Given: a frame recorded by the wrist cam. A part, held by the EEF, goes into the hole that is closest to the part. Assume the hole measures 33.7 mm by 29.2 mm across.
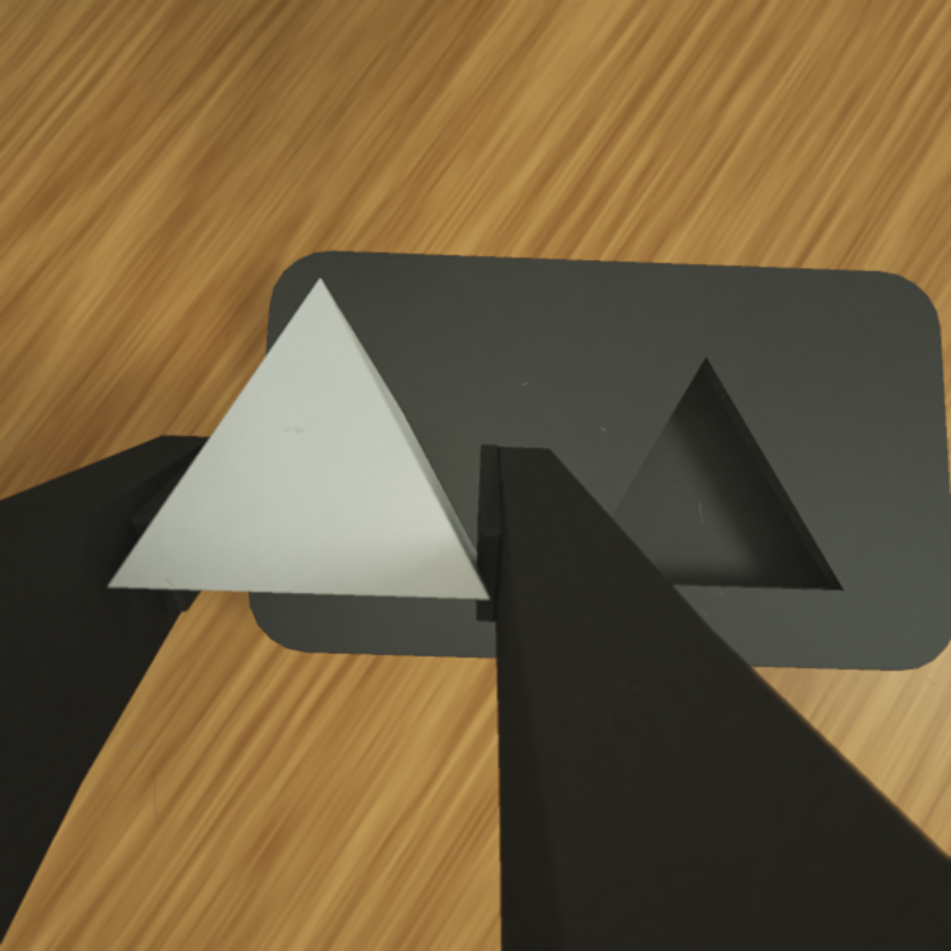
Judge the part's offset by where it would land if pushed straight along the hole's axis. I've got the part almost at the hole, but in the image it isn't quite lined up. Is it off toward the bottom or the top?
bottom

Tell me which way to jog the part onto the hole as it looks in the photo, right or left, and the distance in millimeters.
Left, 1.4 millimeters

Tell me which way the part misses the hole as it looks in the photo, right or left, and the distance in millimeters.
Right, 1.4 millimeters

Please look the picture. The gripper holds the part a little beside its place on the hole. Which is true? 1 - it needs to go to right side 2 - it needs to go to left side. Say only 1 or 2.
2
